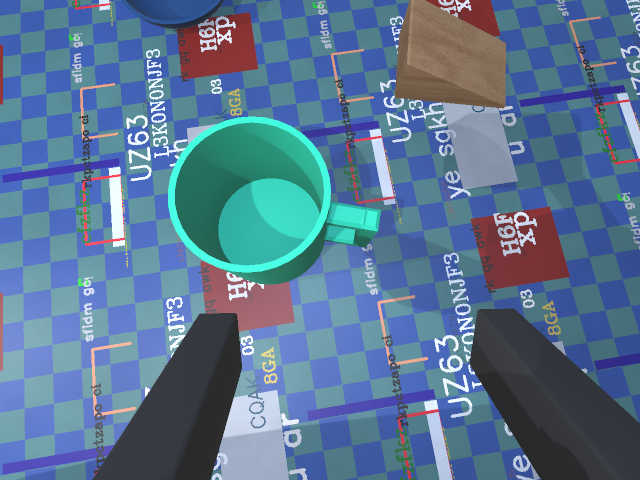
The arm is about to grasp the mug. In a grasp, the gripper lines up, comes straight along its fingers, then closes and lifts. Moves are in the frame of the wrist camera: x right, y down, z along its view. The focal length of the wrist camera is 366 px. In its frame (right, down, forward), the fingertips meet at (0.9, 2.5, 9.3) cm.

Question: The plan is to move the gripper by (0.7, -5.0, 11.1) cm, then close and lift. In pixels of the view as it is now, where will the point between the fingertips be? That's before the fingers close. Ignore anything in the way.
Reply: (350, 196)

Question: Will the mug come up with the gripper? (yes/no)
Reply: yes

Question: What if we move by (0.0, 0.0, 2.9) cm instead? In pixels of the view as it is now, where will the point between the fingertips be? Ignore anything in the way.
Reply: (347, 316)

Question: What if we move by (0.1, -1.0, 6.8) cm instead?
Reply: (344, 275)
